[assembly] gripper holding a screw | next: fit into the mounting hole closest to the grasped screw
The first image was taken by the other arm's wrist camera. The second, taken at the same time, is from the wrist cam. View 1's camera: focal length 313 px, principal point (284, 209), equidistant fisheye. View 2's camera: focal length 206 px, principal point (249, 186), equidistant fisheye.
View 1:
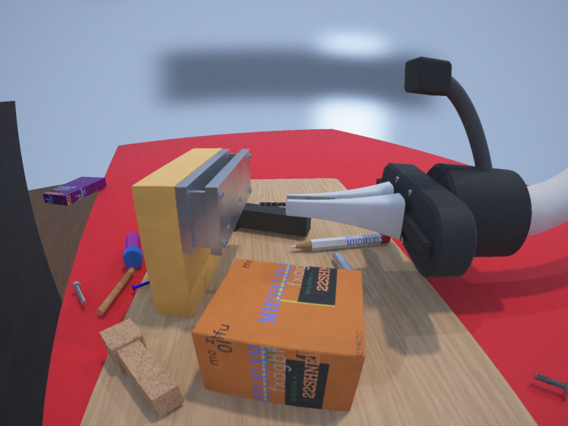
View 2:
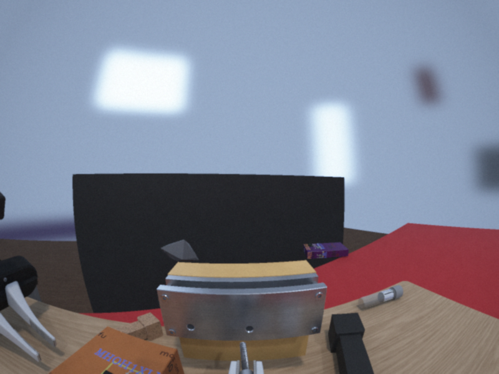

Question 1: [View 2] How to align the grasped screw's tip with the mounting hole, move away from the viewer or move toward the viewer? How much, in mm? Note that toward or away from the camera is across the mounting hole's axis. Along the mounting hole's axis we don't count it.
0 mm

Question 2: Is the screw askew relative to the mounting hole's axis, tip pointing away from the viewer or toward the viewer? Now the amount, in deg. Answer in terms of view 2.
0 degrees
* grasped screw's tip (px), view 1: (259, 204)
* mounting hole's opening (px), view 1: (239, 201)
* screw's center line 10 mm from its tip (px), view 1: (273, 204)
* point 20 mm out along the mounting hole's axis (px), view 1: (266, 201)
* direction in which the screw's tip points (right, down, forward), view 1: [-1.00, -0.01, -0.02]
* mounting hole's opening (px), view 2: (249, 329)
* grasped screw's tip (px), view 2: (242, 343)
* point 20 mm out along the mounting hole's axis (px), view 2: (250, 348)
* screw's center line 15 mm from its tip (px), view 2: (244, 360)
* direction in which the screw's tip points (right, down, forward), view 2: [-0.09, -0.01, 1.00]
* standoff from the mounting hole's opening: 15 mm
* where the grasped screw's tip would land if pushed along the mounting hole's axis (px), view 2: (242, 329)
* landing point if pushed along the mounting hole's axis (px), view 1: (238, 203)
